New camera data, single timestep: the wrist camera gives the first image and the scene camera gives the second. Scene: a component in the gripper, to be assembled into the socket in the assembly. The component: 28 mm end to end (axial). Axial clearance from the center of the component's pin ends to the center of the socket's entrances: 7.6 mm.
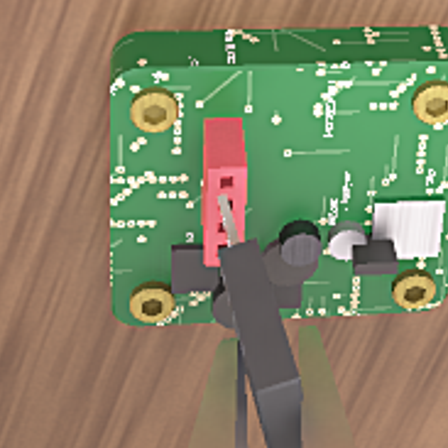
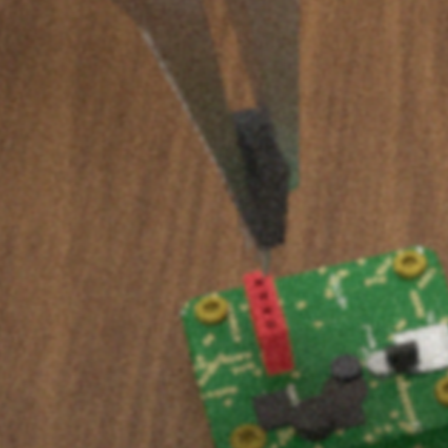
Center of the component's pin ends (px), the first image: [229, 229]

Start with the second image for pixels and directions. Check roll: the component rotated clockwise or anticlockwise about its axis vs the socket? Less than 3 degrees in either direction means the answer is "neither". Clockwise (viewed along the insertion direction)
Anticlockwise

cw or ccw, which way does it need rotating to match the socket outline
cw

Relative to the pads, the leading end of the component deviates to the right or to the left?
Left
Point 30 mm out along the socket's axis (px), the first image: [242, 410]
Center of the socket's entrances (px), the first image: [225, 217]

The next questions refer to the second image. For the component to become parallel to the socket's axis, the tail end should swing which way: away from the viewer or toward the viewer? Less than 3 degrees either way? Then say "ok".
Away

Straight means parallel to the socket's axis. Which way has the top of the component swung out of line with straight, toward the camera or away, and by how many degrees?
Toward the camera, 4°
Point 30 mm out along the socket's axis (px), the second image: [242, 178]
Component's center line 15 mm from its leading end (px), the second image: [256, 194]
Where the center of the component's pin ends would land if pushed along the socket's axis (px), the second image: [258, 284]

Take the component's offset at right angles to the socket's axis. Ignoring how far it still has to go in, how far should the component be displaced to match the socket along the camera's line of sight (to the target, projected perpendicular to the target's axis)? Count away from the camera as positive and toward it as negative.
-5 mm

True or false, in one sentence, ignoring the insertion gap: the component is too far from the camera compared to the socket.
True, it is too far from the camera.
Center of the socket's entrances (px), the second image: [265, 302]
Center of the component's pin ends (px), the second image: [253, 253]

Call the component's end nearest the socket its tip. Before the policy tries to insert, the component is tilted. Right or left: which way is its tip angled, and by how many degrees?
Left, 9 degrees
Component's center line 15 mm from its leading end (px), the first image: [258, 329]
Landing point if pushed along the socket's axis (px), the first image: [225, 187]

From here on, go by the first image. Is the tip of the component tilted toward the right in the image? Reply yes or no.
no

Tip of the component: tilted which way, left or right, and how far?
8° to the left

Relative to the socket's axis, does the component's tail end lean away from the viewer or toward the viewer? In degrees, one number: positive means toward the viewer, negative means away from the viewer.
-5

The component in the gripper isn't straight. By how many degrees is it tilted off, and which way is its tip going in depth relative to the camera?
5°, tip toward the camera
